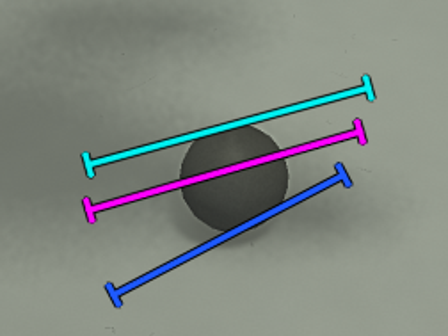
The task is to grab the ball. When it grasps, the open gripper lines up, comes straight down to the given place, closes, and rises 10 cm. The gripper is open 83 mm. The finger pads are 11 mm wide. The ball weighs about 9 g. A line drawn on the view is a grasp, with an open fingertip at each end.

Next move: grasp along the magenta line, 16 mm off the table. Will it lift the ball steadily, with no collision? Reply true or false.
true
